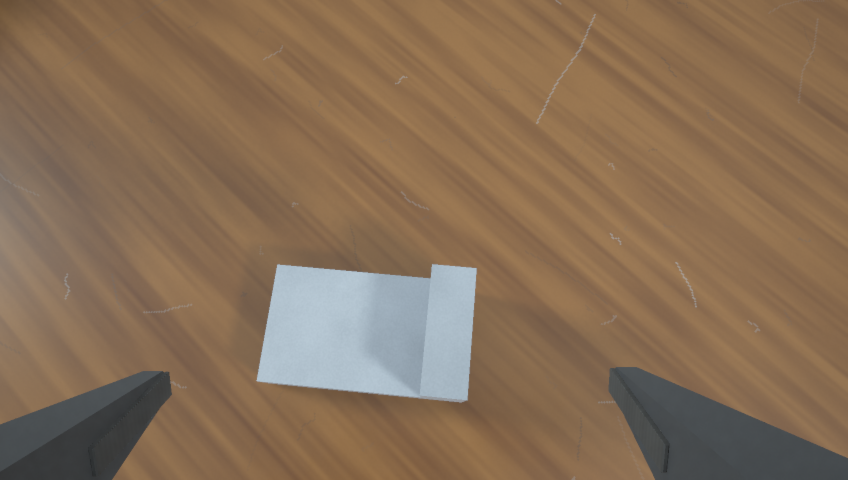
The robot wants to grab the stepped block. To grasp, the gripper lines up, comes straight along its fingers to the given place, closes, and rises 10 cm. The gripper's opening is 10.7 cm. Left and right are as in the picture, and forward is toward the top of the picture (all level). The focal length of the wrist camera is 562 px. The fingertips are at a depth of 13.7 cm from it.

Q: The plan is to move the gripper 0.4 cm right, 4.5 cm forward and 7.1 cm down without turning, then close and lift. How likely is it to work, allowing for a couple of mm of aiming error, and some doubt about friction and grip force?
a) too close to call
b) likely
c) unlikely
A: b

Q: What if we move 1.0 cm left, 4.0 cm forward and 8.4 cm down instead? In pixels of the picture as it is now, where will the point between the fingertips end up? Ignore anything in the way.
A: [381, 292]

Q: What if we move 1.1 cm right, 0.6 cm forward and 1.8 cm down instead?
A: [434, 362]

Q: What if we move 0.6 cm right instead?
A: [412, 381]

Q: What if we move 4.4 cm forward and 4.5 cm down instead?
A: [400, 256]

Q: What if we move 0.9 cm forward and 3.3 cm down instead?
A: [397, 357]

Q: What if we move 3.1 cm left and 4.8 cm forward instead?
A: [276, 196]

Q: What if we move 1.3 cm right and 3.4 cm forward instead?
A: [439, 247]

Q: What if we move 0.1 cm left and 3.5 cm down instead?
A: [394, 387]
